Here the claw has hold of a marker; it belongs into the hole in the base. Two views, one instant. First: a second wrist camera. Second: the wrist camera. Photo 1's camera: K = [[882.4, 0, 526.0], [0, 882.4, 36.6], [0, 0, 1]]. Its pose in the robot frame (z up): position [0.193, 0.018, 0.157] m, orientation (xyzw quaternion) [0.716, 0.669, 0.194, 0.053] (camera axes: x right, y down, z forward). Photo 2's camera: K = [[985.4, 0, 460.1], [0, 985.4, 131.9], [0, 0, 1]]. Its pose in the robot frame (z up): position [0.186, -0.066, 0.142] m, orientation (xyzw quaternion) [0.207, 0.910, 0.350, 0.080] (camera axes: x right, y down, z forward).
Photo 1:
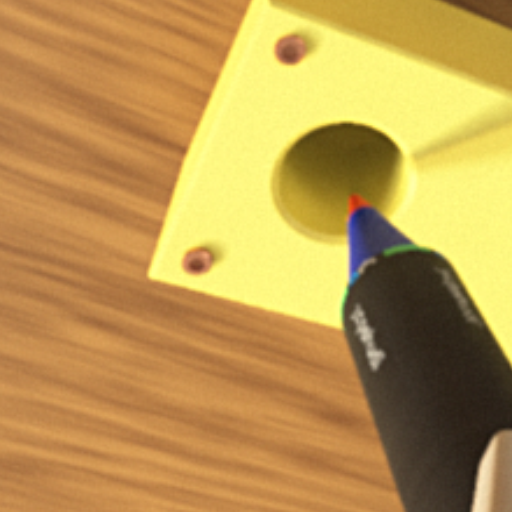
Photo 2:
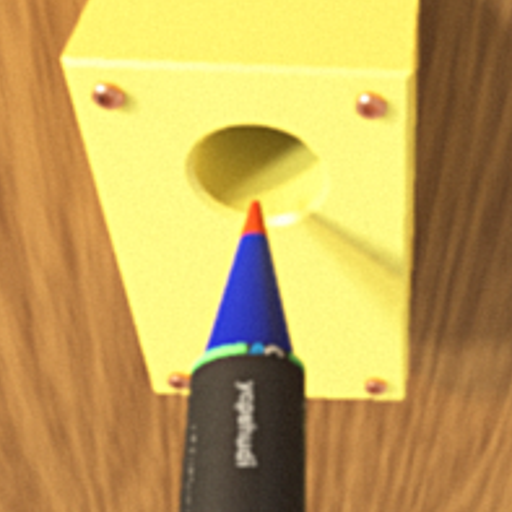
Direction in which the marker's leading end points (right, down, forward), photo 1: [-0.38, -0.29, 0.88]
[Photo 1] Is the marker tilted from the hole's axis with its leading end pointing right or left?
Left
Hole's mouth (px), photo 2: (258, 177)
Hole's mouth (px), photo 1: (344, 183)
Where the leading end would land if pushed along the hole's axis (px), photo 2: (259, 183)
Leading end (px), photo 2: (255, 202)
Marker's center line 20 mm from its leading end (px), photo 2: (250, 325)
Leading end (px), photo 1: (354, 198)
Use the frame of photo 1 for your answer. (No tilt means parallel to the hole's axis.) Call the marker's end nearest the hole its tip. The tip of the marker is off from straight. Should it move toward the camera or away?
toward
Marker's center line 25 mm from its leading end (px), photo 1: (397, 292)
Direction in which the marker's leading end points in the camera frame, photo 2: [-0.10, -0.77, 0.63]
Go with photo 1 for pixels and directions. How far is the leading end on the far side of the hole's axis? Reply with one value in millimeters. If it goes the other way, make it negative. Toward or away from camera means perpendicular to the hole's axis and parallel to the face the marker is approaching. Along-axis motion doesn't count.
+0.4
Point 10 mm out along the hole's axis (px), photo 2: (247, 227)
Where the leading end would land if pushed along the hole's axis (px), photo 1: (353, 185)
